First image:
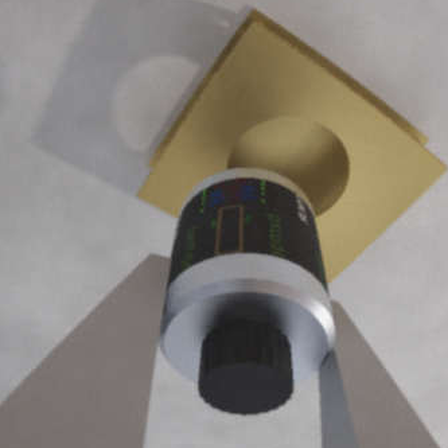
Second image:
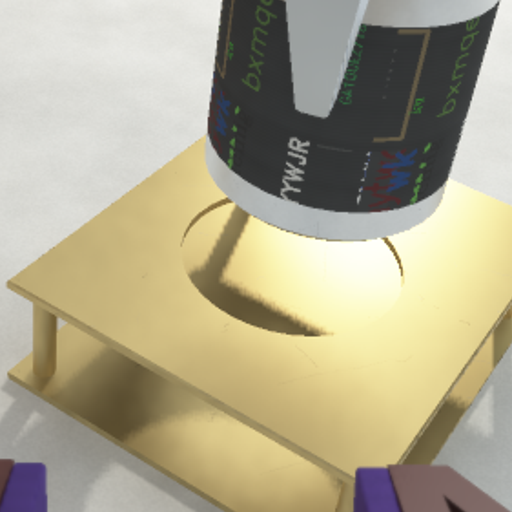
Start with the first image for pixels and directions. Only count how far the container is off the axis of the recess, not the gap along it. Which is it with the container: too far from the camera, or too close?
Too close to the camera, 2 mm.

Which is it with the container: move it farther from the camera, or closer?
Move it farther from the camera, 2 mm.

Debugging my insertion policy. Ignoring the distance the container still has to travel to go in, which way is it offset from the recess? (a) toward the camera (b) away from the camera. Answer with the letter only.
a

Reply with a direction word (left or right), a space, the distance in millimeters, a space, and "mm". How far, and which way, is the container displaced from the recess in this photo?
left 16 mm

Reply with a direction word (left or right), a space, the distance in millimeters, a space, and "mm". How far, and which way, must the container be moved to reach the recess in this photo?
right 16 mm

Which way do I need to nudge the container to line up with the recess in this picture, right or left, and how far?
Right, 16 mm
